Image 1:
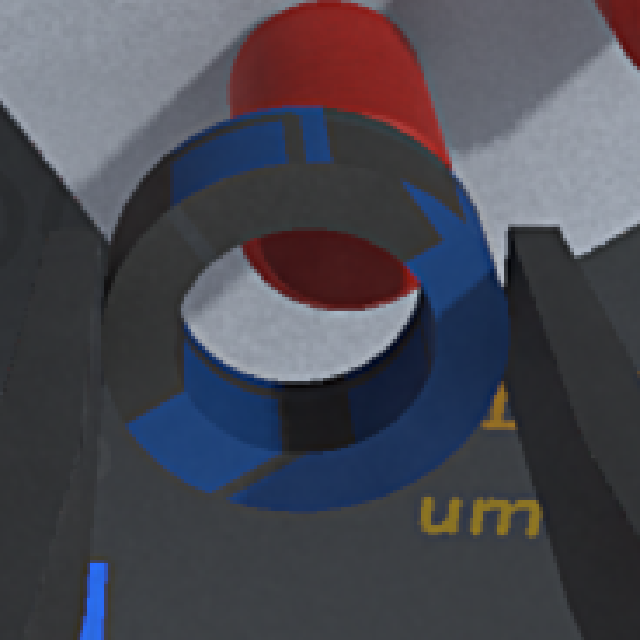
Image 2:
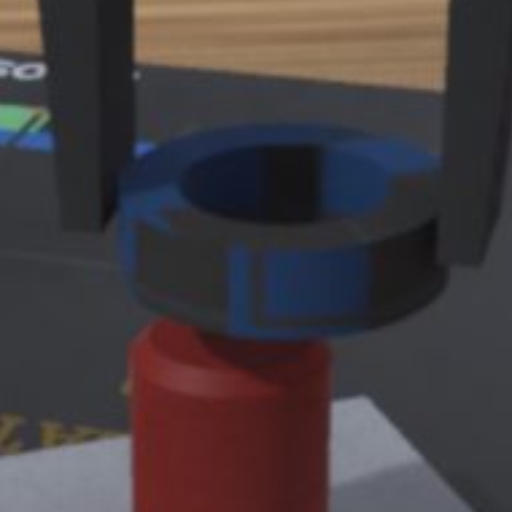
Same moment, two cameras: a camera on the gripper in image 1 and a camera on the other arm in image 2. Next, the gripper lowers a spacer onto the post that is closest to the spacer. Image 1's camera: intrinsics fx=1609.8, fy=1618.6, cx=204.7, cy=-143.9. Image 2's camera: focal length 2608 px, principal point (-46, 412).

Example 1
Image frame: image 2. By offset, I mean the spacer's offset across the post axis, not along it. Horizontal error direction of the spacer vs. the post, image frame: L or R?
R
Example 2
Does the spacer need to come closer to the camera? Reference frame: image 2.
No.
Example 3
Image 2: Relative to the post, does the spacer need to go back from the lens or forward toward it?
Back from the lens, 1.0 mm.
